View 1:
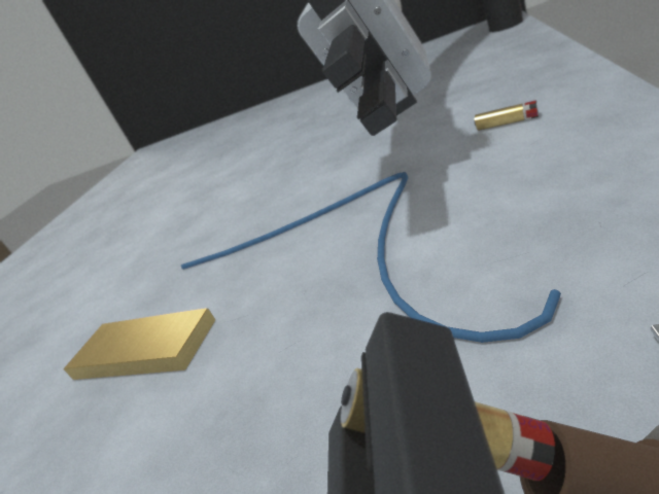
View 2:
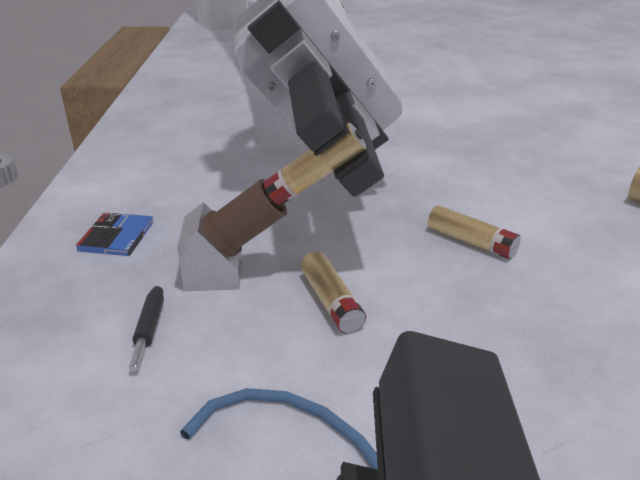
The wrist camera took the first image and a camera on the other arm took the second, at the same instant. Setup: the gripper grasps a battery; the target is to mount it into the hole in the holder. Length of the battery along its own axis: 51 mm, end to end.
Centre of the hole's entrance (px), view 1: (542, 464)
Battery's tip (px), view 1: (538, 450)
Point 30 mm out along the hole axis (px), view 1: (430, 436)
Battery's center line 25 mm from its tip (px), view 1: (444, 423)
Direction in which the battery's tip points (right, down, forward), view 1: [0.96, 0.29, 0.05]
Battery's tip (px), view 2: (272, 193)
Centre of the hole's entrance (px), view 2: (273, 197)
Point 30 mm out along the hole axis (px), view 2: (322, 162)
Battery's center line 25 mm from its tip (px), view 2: (314, 165)
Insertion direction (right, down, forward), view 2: [-0.79, 0.53, 0.30]
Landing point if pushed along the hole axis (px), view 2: (269, 195)
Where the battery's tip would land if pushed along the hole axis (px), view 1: (545, 451)

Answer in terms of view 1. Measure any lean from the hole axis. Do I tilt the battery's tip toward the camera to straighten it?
No.

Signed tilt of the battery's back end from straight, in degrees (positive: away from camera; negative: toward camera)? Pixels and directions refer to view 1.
+2°

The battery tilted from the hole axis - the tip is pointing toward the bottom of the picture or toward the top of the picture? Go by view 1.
Down

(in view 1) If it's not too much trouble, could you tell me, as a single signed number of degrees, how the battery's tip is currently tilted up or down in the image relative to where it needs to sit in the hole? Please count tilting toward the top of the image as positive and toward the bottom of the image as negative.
-2°
